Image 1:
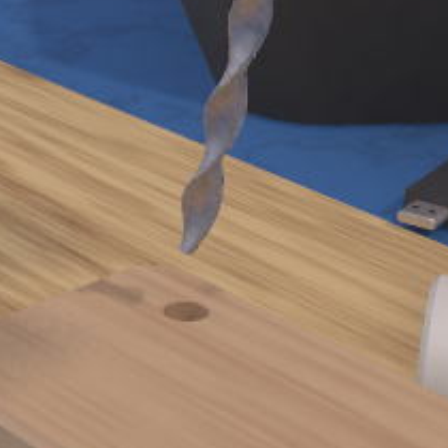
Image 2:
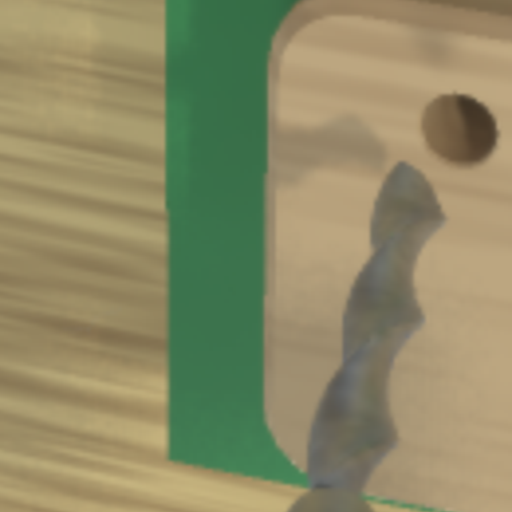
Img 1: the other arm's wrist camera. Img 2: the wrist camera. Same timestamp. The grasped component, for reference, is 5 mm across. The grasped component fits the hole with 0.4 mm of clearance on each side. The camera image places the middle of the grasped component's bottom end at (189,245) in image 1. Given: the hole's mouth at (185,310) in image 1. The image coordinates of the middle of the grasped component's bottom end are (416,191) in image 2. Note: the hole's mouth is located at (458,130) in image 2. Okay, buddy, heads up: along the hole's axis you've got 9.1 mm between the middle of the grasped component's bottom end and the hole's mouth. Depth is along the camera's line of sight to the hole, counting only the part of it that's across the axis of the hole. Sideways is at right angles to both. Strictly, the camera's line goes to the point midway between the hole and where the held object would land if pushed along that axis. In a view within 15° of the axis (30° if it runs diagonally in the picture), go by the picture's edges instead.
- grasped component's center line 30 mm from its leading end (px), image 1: (246,30)
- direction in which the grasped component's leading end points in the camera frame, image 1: [-0.14, 0.83, 0.53]
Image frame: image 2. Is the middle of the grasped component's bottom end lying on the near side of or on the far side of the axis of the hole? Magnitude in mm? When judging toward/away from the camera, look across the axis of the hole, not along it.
near side, 0.2 mm
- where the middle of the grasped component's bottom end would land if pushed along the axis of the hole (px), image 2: (457,127)
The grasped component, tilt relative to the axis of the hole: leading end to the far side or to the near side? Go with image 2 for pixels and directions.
far side
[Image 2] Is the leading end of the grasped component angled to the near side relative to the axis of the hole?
no
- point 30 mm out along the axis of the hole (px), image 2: (303,372)
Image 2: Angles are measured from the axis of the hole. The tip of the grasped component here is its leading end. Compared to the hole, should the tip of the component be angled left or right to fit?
Right.
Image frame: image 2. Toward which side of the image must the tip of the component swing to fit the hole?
Right
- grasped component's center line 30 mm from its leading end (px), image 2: (351,450)
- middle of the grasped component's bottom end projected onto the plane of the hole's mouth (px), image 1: (187,309)
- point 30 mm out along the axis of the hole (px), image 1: (194,89)
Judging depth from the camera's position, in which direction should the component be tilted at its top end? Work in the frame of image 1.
Away from the camera's position
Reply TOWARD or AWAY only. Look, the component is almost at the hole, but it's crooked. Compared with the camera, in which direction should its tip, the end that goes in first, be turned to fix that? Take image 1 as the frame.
TOWARD
